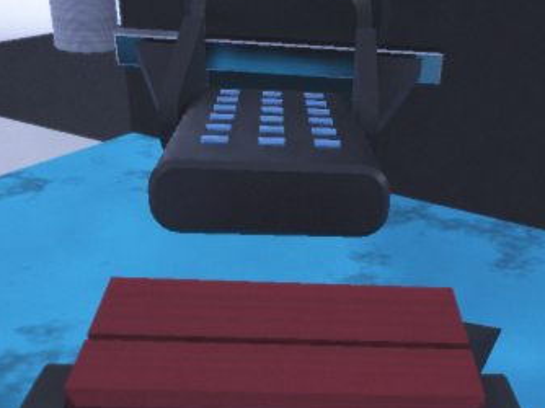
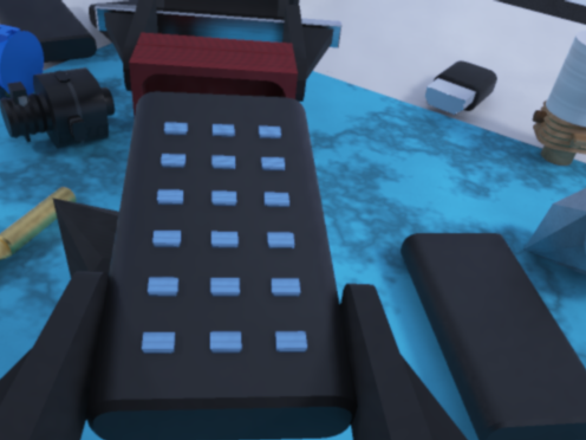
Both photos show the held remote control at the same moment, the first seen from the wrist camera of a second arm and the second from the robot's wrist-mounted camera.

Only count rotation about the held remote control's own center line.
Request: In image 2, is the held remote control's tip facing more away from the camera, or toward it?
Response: away
